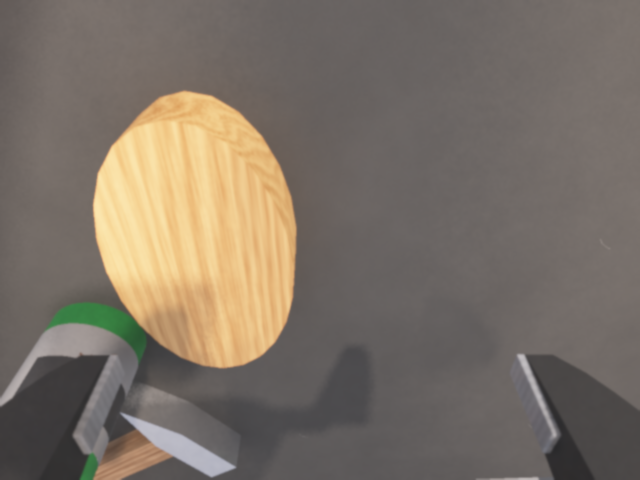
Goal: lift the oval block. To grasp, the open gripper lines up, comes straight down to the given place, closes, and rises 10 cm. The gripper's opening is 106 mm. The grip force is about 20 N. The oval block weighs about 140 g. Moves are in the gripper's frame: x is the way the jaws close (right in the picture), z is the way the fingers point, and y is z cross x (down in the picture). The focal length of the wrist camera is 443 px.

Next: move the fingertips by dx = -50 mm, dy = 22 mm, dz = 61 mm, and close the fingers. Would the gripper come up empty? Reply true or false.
true

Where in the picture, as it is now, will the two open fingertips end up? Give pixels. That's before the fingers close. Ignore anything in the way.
(66, 276) and (324, 277)

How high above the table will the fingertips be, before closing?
33 mm

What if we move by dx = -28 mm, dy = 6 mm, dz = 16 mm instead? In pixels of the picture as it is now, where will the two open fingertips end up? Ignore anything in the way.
(55, 333) and (400, 333)

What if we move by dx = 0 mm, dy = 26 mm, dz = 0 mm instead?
(144, 417) and (490, 417)
